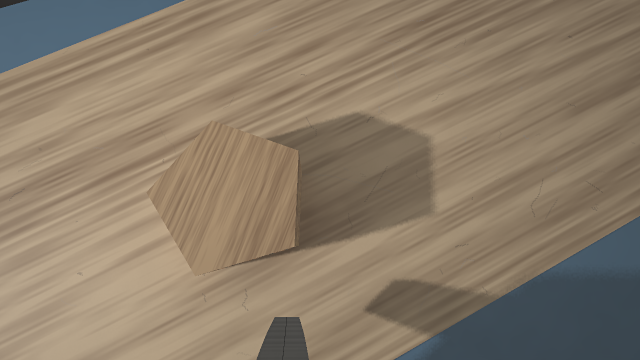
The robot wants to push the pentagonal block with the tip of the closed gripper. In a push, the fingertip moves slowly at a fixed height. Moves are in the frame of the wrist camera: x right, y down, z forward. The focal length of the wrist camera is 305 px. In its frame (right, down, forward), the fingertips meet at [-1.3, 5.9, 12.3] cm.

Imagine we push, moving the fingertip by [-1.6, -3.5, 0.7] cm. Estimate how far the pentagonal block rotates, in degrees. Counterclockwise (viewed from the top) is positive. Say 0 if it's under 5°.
0
